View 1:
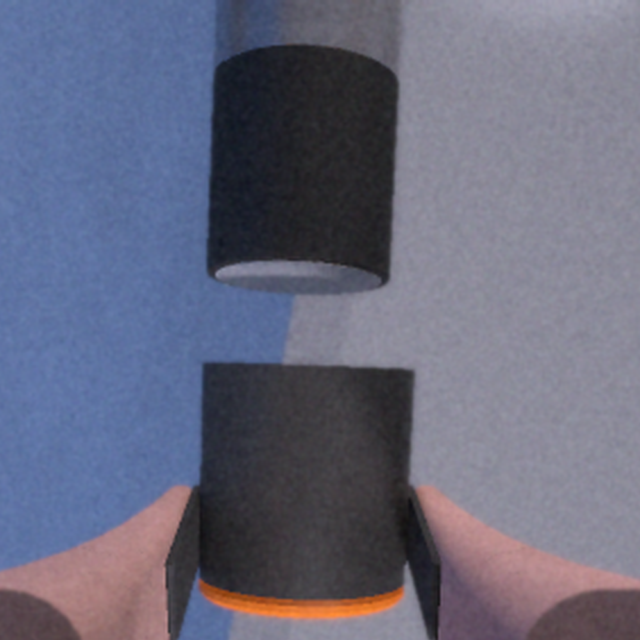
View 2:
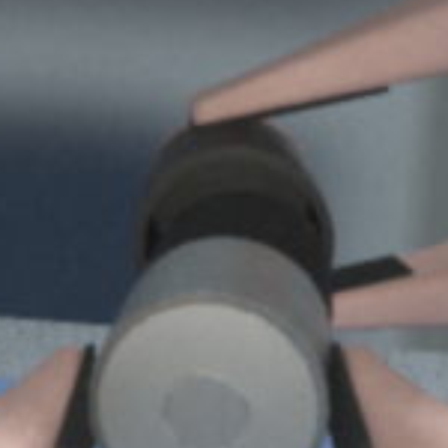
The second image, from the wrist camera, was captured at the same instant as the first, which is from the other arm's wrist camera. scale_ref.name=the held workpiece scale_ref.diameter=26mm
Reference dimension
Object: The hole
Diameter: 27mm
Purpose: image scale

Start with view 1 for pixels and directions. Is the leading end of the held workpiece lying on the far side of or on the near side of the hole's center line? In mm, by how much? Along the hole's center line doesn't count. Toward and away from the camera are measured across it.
1 mm to the near side
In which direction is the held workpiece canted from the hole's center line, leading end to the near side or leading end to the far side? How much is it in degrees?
6 deg to the near side
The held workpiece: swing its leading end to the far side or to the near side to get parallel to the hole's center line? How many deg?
6 deg to the far side
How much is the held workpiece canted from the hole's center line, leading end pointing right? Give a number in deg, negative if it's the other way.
-1
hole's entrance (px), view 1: [308, 365]
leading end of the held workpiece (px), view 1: [298, 279]
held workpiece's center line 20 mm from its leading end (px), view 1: [304, 134]
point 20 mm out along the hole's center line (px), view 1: [313, 221]
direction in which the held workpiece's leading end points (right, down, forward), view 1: [-0.04, 1.00, 0.06]
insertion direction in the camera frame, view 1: [-0.03, 0.99, 0.16]
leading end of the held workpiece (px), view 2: [241, 279]
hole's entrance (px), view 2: [233, 247]
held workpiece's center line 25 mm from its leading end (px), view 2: [227, 335]
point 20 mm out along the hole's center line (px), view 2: [236, 283]
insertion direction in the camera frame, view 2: [-0.01, -0.33, 0.94]
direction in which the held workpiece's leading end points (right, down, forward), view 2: [0.08, -0.34, 0.94]
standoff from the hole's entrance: 12 mm
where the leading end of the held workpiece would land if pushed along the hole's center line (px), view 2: [240, 258]
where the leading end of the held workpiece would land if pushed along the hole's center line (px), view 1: [295, 365]
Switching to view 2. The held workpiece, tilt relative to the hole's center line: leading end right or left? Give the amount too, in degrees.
6 deg right
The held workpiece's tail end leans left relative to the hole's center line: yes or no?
yes
